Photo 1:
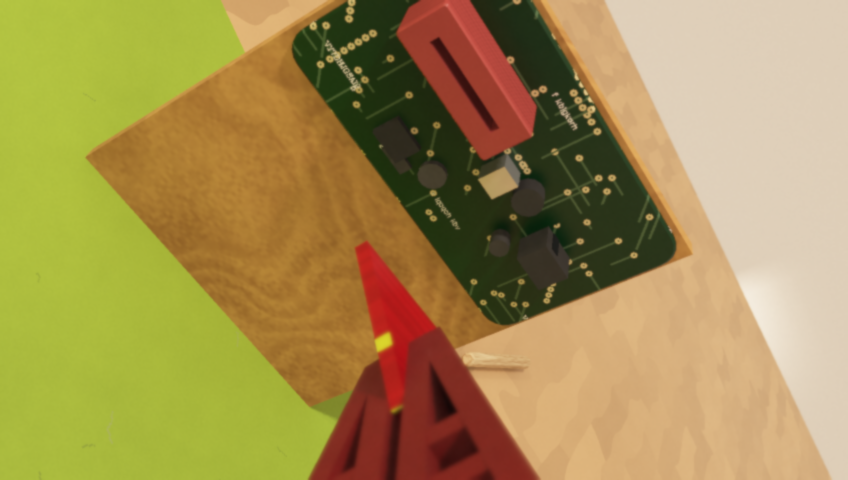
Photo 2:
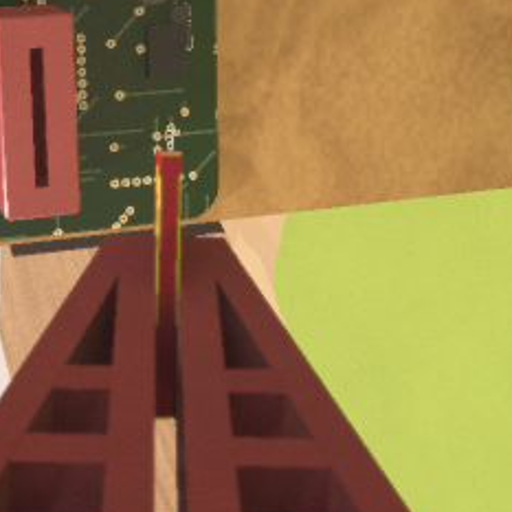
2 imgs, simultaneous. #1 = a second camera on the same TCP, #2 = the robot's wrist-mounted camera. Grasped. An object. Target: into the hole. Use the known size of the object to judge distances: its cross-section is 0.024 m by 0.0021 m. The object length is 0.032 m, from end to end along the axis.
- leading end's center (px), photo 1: (402, 294)
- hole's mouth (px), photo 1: (465, 86)
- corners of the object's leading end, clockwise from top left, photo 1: (354, 246), (366, 239), (445, 337), (433, 343)
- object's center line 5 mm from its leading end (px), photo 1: (407, 316)
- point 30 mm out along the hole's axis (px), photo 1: (444, 154)
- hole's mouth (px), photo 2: (39, 118)
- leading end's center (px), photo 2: (162, 254)
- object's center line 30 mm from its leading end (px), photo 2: (166, 284)
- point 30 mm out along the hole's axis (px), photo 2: (80, 159)
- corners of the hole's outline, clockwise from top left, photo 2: (29, 48), (43, 47), (49, 186), (35, 188)
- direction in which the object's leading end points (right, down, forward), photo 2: [-0.02, 0.03, 1.00]
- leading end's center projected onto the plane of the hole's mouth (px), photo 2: (34, 122)
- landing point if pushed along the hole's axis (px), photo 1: (467, 82)
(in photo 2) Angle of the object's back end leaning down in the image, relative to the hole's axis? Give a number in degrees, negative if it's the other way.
-13
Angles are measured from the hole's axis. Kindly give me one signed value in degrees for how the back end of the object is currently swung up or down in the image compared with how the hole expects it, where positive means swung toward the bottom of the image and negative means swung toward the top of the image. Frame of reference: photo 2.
-13°
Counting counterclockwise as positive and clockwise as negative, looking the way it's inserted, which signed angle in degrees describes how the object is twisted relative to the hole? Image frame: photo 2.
-5°
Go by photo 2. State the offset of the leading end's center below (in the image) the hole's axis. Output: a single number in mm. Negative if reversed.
1
